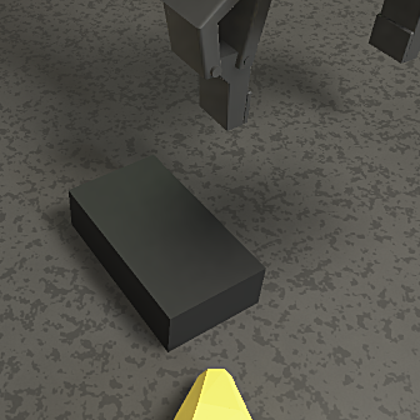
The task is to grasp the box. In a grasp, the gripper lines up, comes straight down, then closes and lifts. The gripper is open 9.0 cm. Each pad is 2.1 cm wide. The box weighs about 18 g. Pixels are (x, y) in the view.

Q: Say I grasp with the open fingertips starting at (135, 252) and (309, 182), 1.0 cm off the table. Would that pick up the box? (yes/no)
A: no
